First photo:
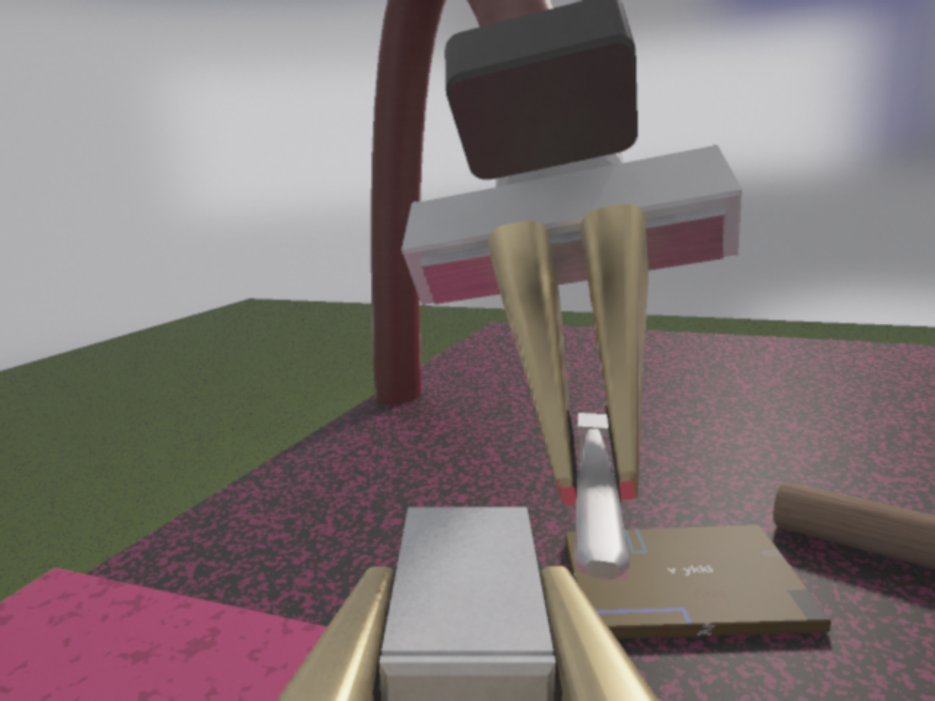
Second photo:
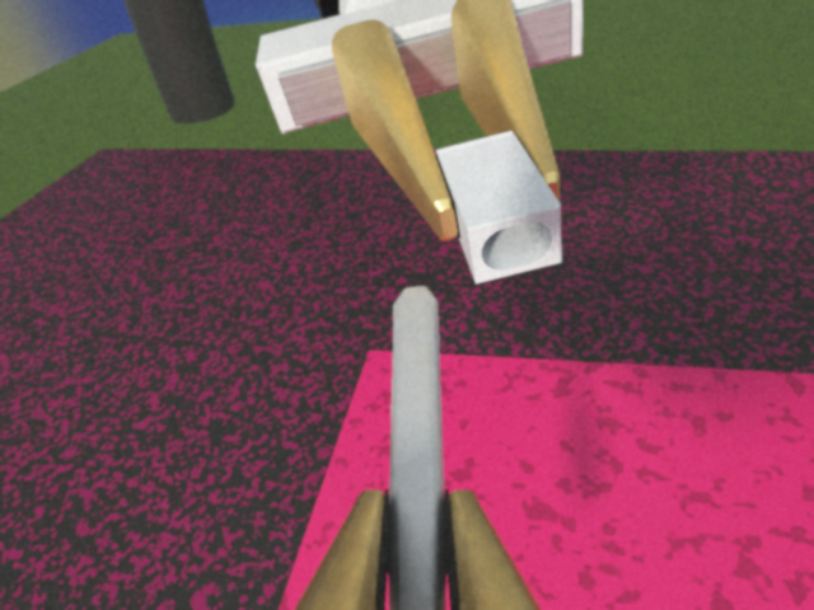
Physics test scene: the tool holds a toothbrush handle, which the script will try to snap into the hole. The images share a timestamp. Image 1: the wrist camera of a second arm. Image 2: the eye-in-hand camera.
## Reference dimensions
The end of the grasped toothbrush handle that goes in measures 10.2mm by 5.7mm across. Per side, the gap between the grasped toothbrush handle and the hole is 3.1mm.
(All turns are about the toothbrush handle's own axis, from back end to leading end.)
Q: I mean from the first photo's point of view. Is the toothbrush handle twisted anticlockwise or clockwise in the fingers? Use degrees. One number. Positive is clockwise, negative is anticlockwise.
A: 11
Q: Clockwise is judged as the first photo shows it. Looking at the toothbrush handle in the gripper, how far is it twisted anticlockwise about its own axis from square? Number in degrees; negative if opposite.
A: -11
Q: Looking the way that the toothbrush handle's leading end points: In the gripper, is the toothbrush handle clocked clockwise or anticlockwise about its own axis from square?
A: Anticlockwise
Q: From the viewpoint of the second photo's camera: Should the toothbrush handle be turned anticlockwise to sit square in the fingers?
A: No
